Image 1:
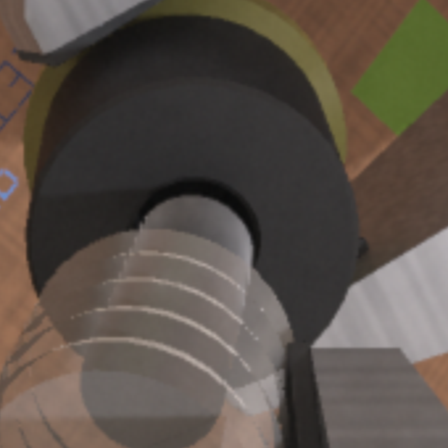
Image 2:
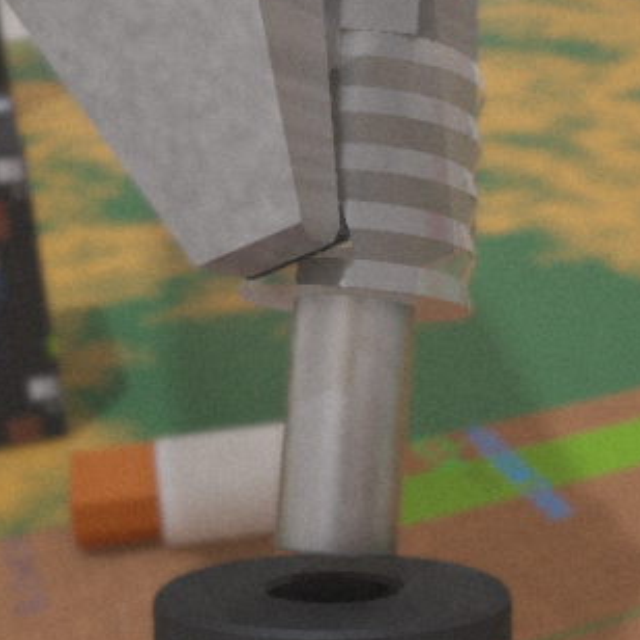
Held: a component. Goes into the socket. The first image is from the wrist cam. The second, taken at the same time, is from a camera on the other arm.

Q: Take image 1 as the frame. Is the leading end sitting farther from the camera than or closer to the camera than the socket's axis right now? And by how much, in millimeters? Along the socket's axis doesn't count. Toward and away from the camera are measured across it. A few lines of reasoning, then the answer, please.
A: Image 1: leading end at (194, 251), socket at (193, 241)
Image 2: leading end at (335, 552), socket at (332, 586)
Let g be the gap along the axis, d the offset away from image 1's camera, and s the offset to the right in image 1
s ≈ 0.0 mm
In image 1 it looks 0.7 mm out along the axis: 0.39 g + 0.92 d = 0.7
In image 2 it looks 2.1 mm out along the axis: 0.98 g + 0.08 d - 0.2 s = 2.1
Solving: g = 2.2 mm, d = -0.2 mm
=> Closer, 0.2 mm
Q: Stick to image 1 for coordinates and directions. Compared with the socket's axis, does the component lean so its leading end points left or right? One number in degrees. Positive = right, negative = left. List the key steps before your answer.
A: Leading end at (194, 251)
20 mm back along its center line: (148, 396)
If it were straight, that would be at (207, 405)
The difference has a component of 57.5 px left
At about 19.02 px/mm, that's 57.5 / 19.02 = 3.0 mm
Its back end leans asin(3.0 / 20) = 9° that way, so its leading end points right
=> 9
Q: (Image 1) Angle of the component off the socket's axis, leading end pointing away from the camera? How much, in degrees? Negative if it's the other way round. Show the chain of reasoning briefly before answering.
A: Leading end at (194, 251)
20 mm back along its center line: (148, 396)
If it were straight, that would be at (207, 405)
The difference has a component of 11.8 px closer to the camera
At about 17.72 px/mm, that's 11.8 / 17.72 = 0.7 mm
Its back end leans asin(0.7 / 20) = 2° that way, so its leading end points farther from the camera
=> 2
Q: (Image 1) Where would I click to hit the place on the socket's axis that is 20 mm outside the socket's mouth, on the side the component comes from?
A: (205, 388)
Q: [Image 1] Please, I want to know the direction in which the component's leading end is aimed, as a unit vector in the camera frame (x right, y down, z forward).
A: [0.12, -0.13, 0.98]
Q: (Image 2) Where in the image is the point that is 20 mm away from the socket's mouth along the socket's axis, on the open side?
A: (331, 267)
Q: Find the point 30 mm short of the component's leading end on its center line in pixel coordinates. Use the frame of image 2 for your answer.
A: (372, 90)
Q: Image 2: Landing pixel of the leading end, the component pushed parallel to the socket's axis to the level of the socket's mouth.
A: (335, 586)
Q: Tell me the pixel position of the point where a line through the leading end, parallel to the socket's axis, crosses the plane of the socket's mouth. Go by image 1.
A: (193, 238)
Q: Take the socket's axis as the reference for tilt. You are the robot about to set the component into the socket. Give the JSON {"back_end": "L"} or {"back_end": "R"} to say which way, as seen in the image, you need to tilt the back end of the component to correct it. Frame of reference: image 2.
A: {"back_end": "L"}
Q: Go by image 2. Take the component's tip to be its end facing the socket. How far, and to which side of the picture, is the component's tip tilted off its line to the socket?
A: 5° to the left
